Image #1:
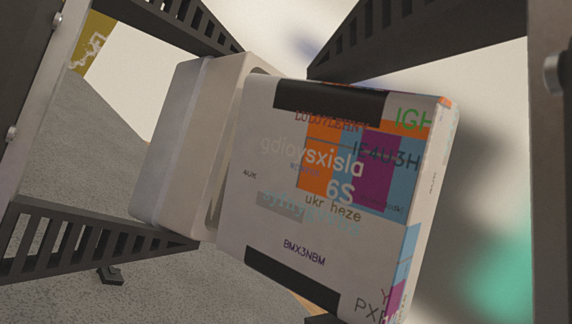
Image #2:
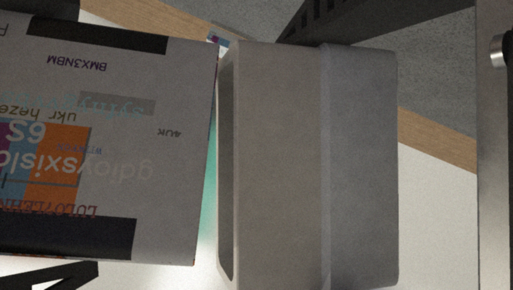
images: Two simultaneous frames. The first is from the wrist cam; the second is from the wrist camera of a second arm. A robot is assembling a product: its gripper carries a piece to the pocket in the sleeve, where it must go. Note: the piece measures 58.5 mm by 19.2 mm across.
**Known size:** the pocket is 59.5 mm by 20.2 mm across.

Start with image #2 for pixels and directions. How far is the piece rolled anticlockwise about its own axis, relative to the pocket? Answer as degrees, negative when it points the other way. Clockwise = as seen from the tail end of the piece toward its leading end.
15
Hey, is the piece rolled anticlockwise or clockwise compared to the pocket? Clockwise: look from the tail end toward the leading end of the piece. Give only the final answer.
Anticlockwise
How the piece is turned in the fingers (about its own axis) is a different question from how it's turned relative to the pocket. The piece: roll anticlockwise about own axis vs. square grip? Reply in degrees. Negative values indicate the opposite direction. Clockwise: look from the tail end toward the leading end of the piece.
2
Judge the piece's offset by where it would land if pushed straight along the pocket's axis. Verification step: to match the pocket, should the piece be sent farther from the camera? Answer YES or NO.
YES
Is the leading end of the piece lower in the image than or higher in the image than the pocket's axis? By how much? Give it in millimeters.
5 mm higher
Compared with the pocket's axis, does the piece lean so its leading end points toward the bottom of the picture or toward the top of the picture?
Down
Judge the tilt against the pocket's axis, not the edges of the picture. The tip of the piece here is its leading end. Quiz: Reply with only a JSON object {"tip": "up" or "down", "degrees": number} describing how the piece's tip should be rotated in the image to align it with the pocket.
{"tip": "up", "degrees": 7}
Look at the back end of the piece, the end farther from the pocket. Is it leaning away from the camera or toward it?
Away
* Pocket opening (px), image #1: (250, 152)
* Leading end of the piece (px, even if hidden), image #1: (249, 164)
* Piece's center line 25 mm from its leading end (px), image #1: (309, 184)
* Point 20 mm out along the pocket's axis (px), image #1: (290, 156)
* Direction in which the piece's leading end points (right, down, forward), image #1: [-0.77, -0.23, 0.60]
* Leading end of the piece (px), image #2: (207, 151)
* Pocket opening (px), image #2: (225, 167)
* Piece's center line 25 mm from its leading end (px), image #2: (111, 140)
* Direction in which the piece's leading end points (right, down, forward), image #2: [0.98, 0.11, 0.14]
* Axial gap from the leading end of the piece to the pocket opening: 5 mm
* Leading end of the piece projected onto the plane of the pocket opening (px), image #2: (227, 151)
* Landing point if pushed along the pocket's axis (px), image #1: (239, 162)
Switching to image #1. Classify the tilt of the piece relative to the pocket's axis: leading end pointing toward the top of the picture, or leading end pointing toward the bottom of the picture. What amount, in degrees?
8° up
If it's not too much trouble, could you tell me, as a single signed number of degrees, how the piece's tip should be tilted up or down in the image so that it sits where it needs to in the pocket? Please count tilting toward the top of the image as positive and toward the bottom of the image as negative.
-8°
